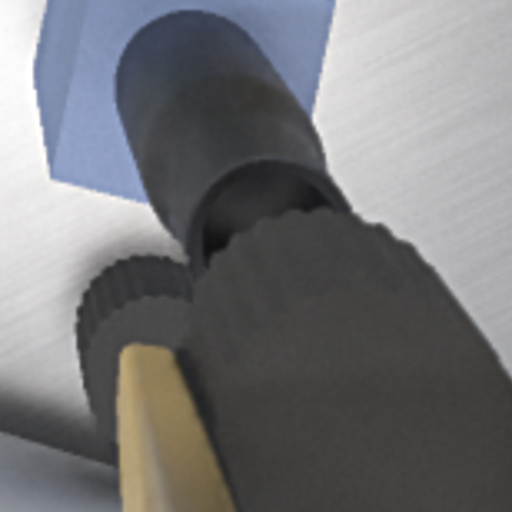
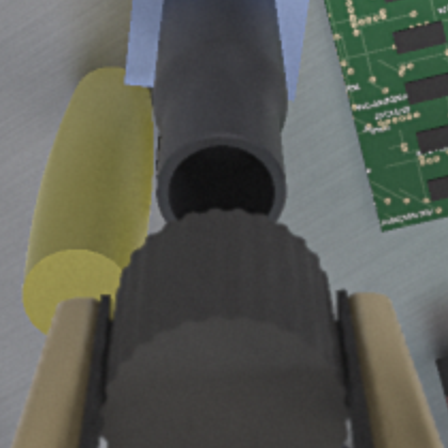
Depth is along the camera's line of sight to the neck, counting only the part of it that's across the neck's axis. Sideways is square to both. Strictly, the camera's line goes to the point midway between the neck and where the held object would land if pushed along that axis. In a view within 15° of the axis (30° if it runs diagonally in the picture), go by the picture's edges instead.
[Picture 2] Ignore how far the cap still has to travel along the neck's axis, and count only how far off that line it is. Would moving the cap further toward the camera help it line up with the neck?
No
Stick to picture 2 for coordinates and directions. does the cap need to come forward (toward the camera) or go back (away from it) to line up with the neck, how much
back, 0.9 mm
